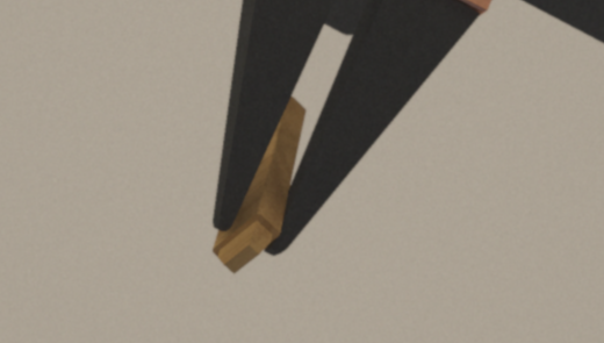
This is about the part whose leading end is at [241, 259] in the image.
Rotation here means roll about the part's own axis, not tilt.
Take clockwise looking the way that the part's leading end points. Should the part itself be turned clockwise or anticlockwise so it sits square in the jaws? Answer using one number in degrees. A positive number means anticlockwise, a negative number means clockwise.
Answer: -19
